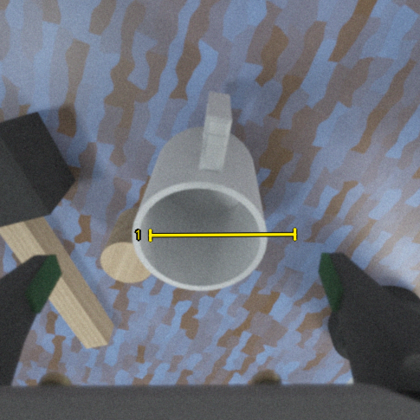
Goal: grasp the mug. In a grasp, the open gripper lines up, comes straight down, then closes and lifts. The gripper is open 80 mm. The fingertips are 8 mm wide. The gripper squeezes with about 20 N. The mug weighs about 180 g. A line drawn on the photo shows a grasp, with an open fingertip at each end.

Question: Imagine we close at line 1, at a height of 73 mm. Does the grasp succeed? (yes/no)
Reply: no
